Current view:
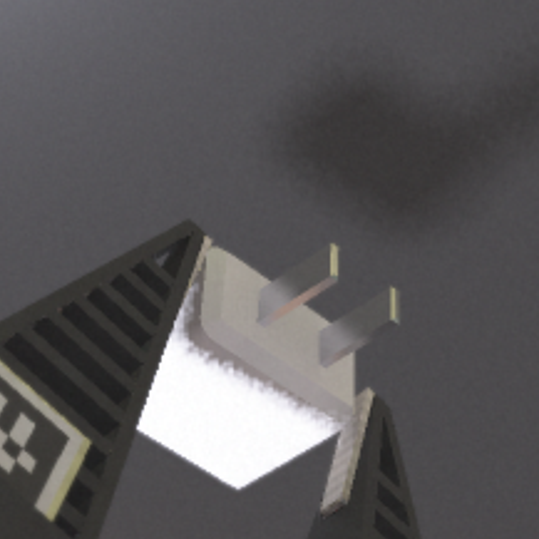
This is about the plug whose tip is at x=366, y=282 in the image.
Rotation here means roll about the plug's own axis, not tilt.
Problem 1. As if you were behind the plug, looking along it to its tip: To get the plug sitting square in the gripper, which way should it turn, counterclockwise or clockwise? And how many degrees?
17° counterclockwise
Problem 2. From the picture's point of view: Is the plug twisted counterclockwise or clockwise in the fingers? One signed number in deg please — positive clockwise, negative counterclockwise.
-17
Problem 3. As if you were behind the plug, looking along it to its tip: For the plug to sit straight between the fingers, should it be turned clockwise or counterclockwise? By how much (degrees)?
17° counterclockwise
